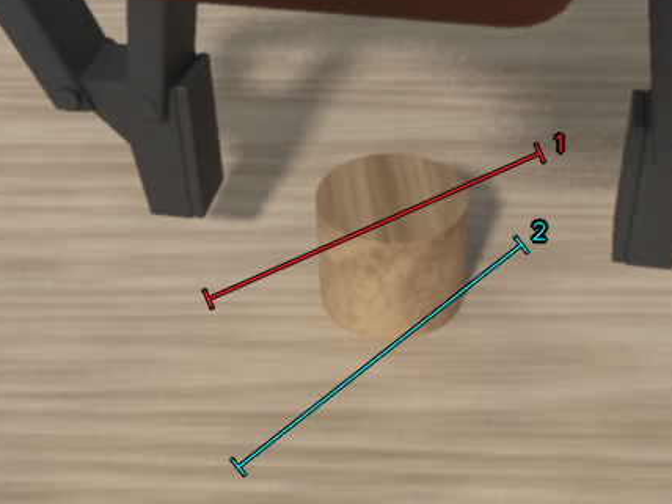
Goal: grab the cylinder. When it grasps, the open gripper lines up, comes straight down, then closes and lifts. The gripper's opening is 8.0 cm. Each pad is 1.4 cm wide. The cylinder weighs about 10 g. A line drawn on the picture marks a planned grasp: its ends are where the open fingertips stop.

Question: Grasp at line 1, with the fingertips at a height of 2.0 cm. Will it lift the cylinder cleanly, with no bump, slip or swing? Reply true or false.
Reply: true
